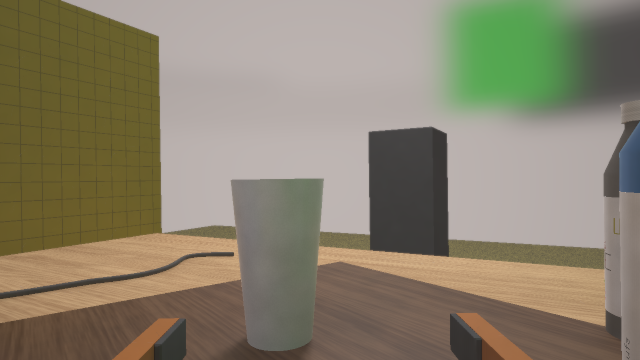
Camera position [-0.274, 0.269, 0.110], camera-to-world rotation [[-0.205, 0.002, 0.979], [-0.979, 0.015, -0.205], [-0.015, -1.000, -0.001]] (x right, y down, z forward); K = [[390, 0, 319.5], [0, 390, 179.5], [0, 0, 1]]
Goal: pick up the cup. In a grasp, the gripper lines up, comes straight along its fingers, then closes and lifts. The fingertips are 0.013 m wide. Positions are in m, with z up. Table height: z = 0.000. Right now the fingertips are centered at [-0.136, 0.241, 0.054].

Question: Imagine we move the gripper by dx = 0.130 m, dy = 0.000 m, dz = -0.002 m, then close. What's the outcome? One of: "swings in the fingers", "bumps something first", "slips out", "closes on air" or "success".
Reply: success

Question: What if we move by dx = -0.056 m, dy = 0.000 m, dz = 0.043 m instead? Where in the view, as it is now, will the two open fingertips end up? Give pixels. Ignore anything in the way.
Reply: [150, 237] and [579, 230]

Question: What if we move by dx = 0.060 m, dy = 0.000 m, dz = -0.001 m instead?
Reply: [202, 291] and [388, 288]

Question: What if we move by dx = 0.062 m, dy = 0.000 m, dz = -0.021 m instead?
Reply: [202, 330] and [386, 326]

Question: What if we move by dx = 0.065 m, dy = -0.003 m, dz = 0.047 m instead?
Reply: [207, 198] and [388, 195]

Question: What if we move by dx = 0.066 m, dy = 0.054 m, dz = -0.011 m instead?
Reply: [90, 316] and [281, 312]

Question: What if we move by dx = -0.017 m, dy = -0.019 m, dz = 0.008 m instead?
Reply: [239, 327] and [528, 322]

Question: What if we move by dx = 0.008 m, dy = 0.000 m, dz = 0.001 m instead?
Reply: [189, 326] and [438, 322]
